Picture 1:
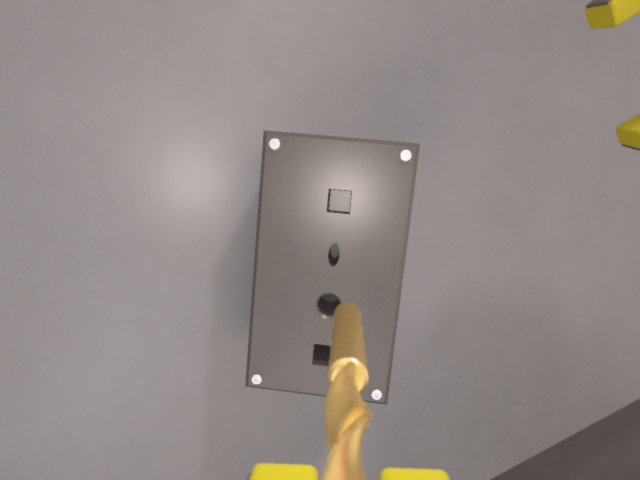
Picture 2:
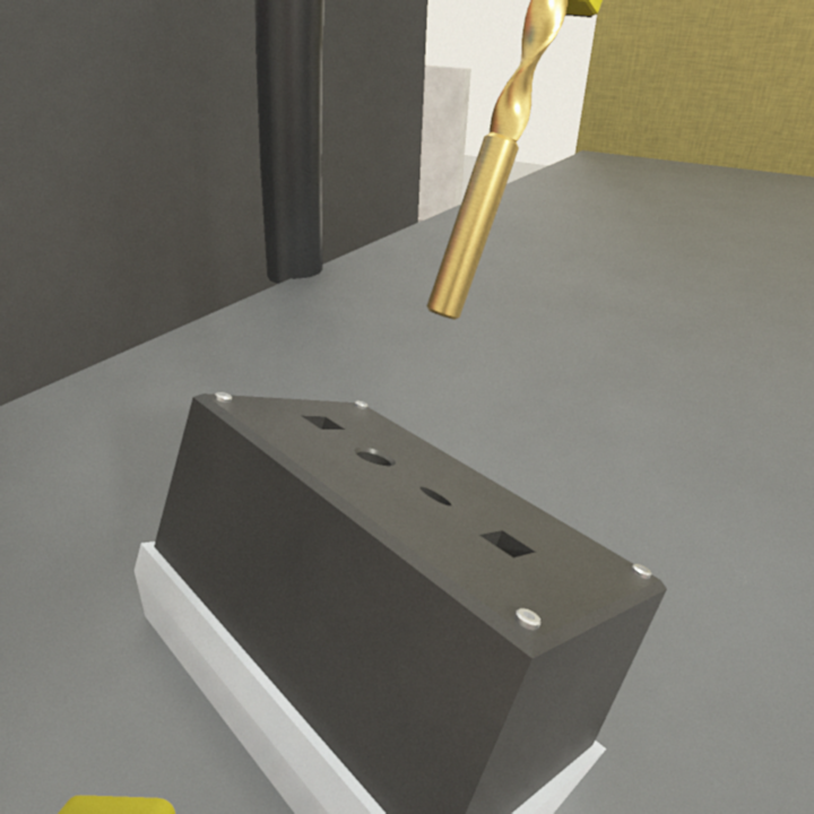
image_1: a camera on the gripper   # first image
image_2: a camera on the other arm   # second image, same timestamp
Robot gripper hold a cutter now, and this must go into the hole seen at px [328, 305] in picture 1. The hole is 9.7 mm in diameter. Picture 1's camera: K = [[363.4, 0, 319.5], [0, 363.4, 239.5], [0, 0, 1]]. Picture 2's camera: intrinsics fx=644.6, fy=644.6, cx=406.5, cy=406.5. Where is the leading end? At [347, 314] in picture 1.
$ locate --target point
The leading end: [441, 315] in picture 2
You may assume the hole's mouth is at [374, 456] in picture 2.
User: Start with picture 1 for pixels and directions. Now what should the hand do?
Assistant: Move the cutter 6.8 mm left and 11.0 mm farther from the camera. Then push it straight in.
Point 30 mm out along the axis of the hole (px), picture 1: [324, 332]
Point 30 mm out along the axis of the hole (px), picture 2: [411, 349]
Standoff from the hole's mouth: 41.5 mm
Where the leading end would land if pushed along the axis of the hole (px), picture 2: [386, 476]
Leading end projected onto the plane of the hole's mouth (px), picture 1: [347, 282]
